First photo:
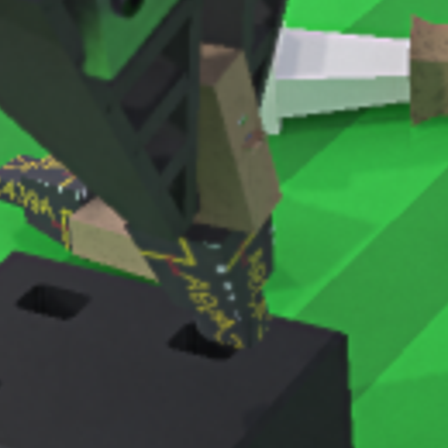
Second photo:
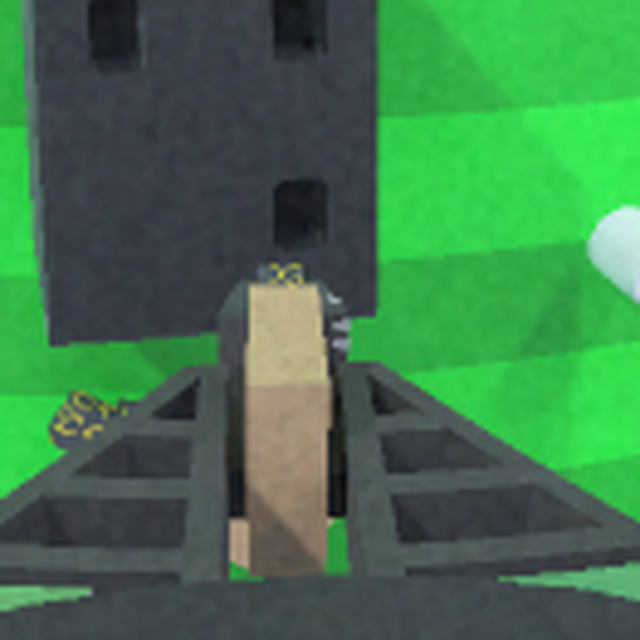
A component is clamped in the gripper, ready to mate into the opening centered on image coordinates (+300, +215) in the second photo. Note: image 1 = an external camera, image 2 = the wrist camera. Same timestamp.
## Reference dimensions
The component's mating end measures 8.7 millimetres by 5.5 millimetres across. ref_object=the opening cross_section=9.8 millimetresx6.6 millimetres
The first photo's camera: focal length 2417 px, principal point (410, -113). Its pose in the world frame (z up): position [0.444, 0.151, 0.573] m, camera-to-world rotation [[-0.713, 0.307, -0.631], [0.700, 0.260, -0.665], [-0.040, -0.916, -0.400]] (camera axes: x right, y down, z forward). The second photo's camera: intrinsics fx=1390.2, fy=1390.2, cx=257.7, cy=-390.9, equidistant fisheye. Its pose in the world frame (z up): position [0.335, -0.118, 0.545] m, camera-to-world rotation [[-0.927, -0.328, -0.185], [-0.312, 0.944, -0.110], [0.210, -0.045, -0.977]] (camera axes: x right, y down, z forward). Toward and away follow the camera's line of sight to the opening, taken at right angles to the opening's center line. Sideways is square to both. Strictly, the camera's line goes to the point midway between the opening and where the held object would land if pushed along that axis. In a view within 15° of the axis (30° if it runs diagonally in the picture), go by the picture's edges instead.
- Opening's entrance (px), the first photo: (206, 341)
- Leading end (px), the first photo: (236, 331)
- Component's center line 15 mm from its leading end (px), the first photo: (211, 245)
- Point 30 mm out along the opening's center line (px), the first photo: (189, 145)
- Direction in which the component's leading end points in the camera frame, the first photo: [0.18, 0.82, 0.54]
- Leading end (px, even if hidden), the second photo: (279, 294)
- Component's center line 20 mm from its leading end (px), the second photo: (282, 365)
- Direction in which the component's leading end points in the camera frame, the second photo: [0.00, 0.09, 1.00]
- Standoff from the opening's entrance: 6.2 mm
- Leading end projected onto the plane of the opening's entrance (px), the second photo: (267, 273)
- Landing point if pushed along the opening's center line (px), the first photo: (240, 371)

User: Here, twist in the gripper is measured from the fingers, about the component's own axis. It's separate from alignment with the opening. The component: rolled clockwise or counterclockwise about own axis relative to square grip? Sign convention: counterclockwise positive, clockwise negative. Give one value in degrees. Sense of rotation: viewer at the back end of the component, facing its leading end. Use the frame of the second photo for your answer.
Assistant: -1.0

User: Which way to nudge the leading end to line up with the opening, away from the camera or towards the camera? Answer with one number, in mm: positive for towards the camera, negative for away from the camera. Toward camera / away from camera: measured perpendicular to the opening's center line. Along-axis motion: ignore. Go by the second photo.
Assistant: 4.8

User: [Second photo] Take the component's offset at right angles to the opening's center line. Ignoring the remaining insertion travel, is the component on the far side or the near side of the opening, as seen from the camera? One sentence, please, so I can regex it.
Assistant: It is on the far side.

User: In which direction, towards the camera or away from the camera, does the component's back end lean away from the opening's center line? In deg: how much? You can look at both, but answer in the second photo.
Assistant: 8.2 degrees towards

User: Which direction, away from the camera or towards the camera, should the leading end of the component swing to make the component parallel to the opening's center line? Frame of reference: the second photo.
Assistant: Towards

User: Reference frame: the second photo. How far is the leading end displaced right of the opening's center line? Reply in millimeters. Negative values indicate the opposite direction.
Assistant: -7.2

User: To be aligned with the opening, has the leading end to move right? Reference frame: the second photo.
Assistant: Yes

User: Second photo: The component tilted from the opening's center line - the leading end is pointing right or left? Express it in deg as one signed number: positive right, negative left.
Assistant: 9.3

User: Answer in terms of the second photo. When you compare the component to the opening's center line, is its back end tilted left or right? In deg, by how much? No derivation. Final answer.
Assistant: 9.3 degrees left

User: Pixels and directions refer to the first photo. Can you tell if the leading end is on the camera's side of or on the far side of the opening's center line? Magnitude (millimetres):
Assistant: 7.6 mm to the camera's side

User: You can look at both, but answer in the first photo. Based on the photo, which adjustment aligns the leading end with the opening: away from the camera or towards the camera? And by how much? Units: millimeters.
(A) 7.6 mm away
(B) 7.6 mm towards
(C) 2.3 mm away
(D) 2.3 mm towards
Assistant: A
